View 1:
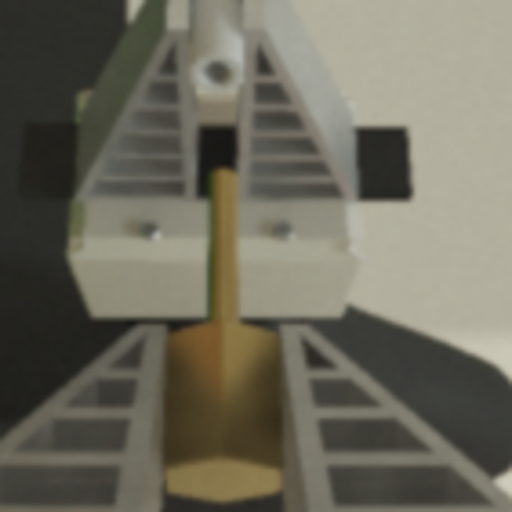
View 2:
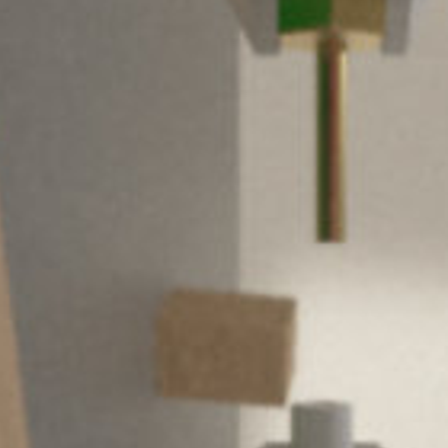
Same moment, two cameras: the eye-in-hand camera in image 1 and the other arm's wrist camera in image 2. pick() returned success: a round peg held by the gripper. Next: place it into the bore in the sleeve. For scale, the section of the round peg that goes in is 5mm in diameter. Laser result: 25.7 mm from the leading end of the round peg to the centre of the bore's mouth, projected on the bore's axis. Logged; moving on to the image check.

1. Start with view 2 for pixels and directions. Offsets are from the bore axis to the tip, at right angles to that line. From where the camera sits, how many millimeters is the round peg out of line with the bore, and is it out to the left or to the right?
1.4 mm, to the right
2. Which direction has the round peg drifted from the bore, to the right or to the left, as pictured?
It has drifted to the right.
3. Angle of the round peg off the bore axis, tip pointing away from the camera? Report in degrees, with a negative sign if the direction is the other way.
+5
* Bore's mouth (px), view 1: (216, 74)
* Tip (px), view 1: (223, 178)
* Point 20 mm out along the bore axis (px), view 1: (215, 153)
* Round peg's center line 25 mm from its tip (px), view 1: (223, 308)
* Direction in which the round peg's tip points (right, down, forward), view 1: [-0.01, -0.82, 0.57]
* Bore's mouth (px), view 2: (321, 403)
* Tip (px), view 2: (330, 243)
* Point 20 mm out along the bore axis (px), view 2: (321, 278)
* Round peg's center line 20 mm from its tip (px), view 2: (330, 117)
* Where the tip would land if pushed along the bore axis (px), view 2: (330, 403)
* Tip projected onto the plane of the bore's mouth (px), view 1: (223, 74)
